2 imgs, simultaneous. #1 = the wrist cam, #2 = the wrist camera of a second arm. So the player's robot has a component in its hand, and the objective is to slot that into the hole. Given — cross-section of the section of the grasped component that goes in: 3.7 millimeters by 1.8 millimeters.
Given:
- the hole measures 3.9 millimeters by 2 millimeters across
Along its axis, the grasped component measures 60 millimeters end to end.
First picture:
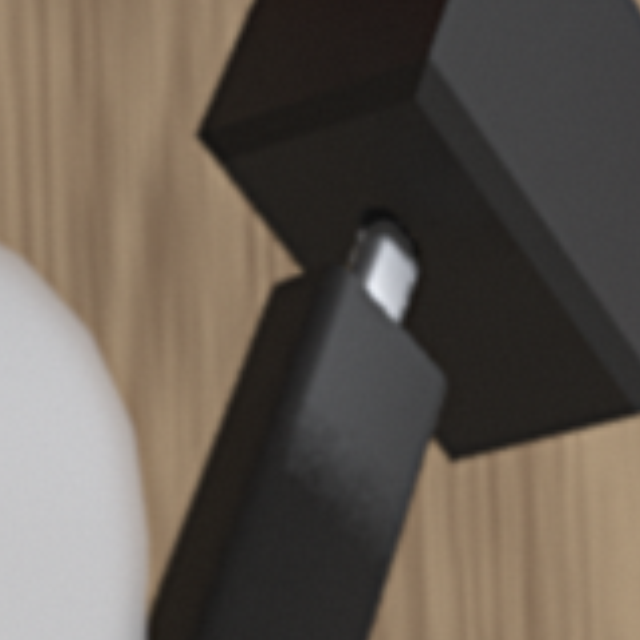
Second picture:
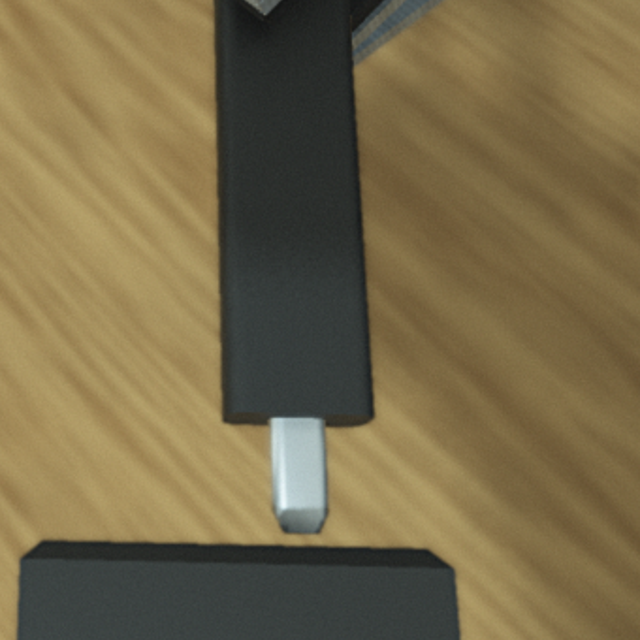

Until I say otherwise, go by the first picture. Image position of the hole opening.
[389, 237]

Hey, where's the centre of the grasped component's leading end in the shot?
[393, 237]

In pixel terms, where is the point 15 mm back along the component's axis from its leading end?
[317, 460]

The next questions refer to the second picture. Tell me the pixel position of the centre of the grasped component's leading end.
[301, 533]

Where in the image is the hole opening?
[290, 551]

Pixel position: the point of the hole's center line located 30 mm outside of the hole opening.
[274, 122]

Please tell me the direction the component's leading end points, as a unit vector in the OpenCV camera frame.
[-0.03, 0.95, -0.32]

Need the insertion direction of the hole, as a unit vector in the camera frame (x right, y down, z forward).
[-0.03, 0.95, -0.32]

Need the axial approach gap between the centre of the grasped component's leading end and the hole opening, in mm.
1.0 mm

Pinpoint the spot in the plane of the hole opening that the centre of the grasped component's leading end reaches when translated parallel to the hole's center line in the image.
[302, 550]

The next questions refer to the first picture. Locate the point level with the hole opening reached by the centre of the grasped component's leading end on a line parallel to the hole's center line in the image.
[398, 223]

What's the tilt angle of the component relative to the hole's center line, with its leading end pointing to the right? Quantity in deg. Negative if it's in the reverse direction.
0

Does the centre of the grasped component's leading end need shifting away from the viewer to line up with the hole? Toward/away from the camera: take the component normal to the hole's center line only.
yes

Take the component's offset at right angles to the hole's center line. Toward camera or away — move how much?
1.1 mm away from the camera.
